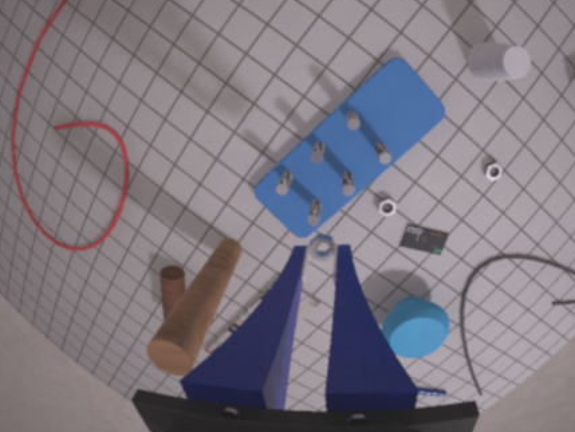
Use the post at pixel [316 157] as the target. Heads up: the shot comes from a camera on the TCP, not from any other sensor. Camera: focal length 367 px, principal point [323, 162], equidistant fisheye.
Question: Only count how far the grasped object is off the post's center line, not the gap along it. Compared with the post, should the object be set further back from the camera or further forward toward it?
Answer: Further forward

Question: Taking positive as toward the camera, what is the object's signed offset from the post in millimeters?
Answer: -37 mm

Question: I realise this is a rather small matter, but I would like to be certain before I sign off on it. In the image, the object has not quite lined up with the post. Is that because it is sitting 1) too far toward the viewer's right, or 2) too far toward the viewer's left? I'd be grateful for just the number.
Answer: 1

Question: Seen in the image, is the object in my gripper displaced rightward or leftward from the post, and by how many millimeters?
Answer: Rightward, 11 mm

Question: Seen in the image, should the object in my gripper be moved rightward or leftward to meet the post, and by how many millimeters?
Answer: Leftward, 11 mm
